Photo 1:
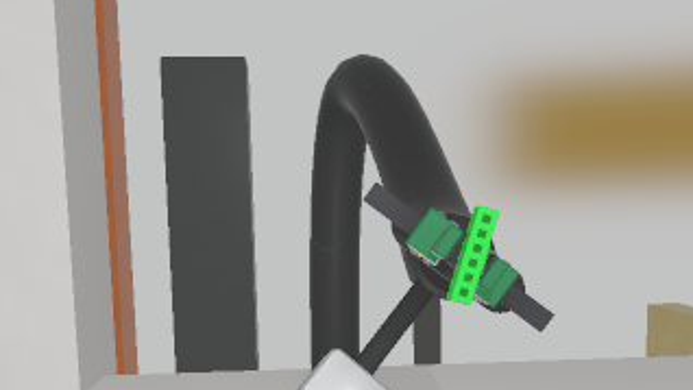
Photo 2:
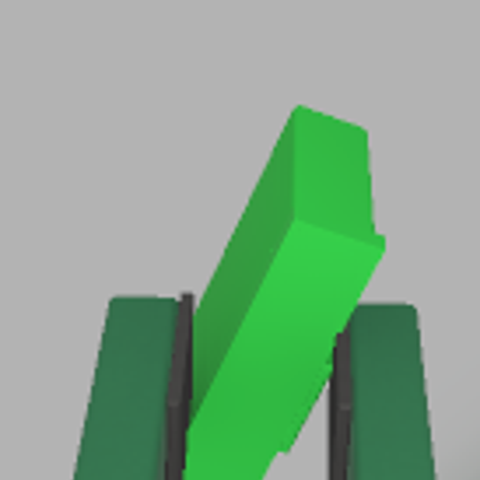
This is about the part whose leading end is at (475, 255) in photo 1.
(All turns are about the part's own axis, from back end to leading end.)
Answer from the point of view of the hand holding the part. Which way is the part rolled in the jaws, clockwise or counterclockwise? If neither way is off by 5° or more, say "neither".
clockwise

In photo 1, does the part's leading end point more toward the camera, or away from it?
toward

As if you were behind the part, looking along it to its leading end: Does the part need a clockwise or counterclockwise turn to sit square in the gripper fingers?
counterclockwise

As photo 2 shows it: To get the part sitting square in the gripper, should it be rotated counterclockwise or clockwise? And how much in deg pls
counterclockwise, 20°

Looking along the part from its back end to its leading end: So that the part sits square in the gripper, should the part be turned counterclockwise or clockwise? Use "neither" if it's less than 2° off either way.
counterclockwise

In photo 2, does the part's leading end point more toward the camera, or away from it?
away
